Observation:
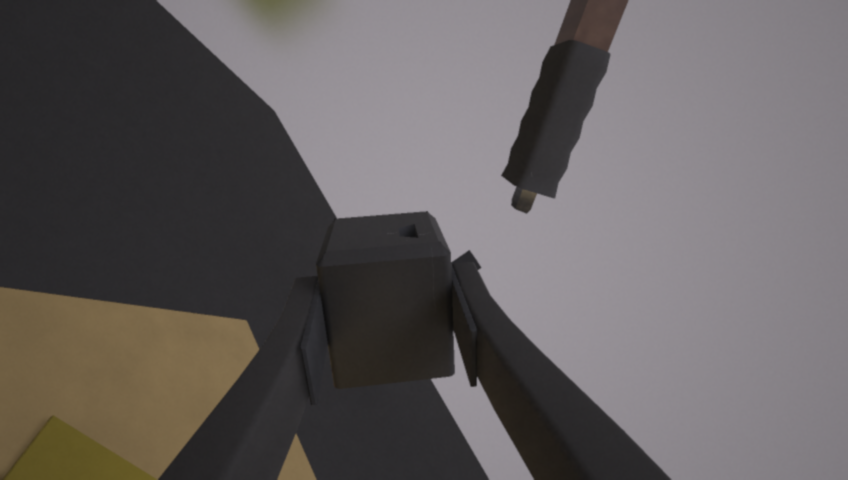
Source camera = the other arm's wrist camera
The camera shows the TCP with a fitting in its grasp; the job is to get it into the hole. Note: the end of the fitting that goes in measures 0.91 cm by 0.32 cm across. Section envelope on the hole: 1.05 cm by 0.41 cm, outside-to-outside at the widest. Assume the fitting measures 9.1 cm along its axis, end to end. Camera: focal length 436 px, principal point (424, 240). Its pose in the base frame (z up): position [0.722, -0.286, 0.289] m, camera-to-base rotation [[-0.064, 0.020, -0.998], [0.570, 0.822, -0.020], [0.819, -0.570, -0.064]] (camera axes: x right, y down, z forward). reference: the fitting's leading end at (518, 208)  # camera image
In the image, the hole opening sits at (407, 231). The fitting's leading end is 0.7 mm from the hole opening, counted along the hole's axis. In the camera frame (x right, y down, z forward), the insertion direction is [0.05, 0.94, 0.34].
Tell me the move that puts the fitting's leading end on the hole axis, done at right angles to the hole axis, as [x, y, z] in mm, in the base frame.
[12.2, -11.3, -25.1]

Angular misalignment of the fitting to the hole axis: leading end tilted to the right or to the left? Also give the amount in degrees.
left, 20 degrees

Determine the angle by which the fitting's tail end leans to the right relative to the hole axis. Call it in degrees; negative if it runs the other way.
20

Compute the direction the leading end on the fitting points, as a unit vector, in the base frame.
[-0.24, 0.57, -0.78]

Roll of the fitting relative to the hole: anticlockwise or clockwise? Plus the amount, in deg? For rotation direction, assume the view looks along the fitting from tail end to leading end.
clockwise, 3 degrees

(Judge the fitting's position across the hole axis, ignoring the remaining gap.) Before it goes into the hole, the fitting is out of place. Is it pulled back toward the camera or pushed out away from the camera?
Pushed out
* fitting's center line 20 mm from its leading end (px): (547, 131)
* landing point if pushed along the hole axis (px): (517, 211)
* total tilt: 20 degrees
